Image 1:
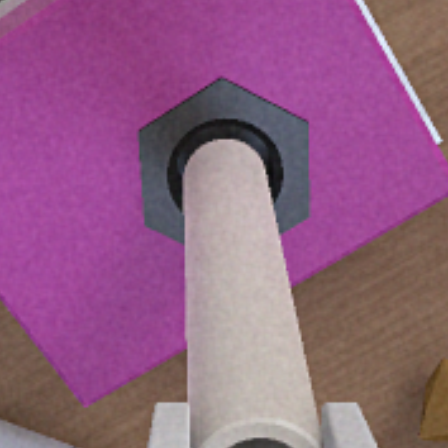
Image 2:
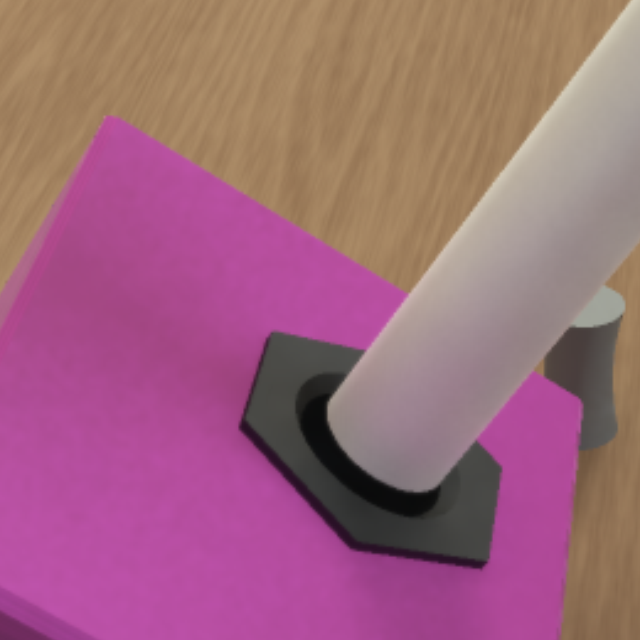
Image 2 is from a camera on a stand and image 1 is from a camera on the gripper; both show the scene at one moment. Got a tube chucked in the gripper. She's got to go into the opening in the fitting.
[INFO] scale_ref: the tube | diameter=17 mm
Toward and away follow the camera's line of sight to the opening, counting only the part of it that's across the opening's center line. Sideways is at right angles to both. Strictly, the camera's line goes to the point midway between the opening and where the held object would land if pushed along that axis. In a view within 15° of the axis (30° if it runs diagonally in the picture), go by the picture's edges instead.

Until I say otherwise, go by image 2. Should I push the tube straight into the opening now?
Yes. It's lined up and straight, so push it straight in.
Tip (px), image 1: [224, 179]
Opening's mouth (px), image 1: [225, 175]
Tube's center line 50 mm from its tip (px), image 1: [235, 271]
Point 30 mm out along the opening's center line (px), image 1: [230, 226]
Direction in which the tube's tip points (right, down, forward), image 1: [0.00, -0.46, 0.89]
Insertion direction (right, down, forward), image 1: [0.00, -0.46, 0.89]
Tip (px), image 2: [386, 439]
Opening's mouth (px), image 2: [379, 444]
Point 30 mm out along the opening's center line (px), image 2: [516, 271]
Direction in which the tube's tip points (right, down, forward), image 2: [-0.51, 0.62, 0.60]
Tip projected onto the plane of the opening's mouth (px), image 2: [380, 446]
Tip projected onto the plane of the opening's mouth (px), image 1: [224, 177]
